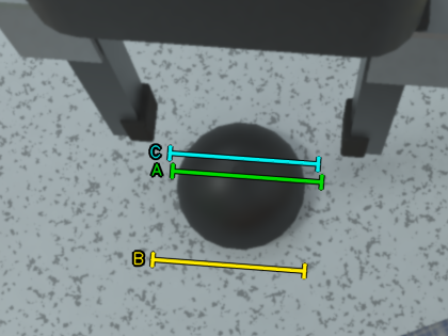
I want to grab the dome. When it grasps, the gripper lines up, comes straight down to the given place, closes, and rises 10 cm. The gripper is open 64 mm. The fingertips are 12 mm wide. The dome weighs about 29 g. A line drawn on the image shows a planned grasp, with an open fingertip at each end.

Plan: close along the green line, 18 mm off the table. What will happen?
It slips out of the fingers as they lift.
